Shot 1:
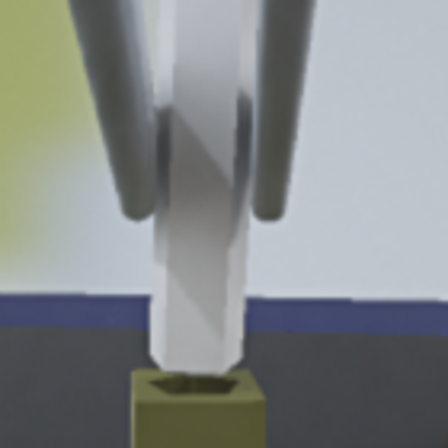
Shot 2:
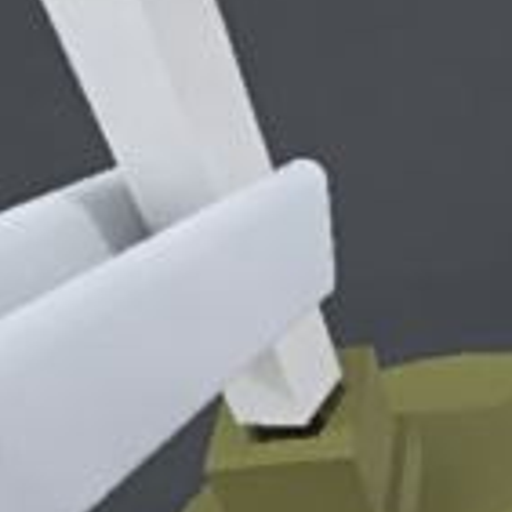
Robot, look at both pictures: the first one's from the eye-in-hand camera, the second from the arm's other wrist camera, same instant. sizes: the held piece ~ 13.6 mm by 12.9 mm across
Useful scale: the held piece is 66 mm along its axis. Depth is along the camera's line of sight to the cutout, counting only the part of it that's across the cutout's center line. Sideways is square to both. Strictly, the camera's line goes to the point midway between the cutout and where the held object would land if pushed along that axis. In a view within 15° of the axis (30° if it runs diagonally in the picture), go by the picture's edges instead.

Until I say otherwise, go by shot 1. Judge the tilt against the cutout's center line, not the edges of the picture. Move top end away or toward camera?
away
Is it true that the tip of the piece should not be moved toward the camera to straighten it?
No
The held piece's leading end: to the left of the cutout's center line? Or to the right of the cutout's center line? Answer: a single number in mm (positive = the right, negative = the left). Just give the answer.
-0.1
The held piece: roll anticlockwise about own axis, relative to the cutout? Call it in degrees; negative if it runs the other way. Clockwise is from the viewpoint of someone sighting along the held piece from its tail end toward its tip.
-6.9
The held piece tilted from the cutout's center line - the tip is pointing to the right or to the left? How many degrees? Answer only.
1.8 degrees left
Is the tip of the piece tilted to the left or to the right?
The tip is tilted to the left.
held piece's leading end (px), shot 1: [194, 365]
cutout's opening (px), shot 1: [195, 384]
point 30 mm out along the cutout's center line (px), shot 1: [197, 176]
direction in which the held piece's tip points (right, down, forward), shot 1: [-0.03, 0.94, 0.34]
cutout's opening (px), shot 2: [292, 404]
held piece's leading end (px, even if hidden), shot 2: [285, 390]
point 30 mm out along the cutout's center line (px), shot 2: [227, 234]
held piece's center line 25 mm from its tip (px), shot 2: [233, 259]
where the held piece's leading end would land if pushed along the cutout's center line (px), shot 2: [291, 405]
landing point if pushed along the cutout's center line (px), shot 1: [194, 384]
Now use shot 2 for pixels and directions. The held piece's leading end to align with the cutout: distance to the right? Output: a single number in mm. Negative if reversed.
0.1
